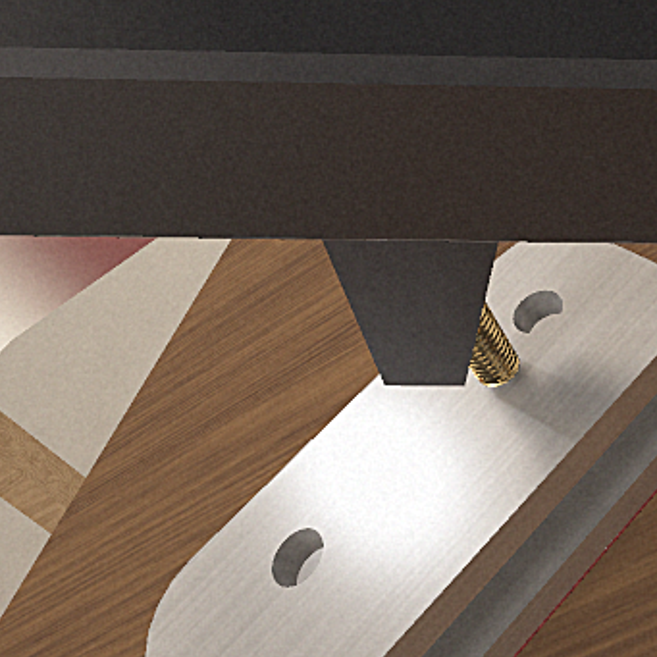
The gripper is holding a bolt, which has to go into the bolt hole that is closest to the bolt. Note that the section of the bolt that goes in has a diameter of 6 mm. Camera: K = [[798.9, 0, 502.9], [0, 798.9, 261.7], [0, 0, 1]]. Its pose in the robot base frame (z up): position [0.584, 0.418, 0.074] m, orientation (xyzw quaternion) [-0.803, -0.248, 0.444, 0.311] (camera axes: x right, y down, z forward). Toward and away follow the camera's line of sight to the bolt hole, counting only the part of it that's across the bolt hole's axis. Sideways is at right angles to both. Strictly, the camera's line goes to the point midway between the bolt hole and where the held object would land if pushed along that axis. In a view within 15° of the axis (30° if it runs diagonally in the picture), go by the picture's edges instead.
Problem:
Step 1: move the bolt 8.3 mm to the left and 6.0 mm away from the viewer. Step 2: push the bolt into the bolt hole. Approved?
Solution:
Not yet. That move goes the wrong way. Swing the bolt's back end 3° to the left, pivoting on its tip. Move the bolt 8.3 mm to the right and 6.0 mm away from the viewer. Then slide it straight in.
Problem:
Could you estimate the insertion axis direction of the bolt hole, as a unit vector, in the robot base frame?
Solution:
[-0.27, 0.01, -0.96]
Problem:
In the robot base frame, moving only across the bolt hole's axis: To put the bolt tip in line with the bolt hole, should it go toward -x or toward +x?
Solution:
-x
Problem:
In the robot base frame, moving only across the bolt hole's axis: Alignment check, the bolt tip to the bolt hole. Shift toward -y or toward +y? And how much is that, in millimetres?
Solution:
+y, 9.7 mm
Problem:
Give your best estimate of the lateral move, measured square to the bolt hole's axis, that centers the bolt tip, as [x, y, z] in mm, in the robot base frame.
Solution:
[-3.1, 9.7, 1.0]
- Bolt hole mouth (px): (537, 311)
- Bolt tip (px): (498, 368)
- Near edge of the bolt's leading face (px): (507, 383)
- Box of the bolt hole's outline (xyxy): [513, 290, 562, 333]
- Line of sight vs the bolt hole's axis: 46°
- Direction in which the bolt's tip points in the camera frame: [0.36, 0.66, 0.66]
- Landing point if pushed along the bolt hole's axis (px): (503, 375)
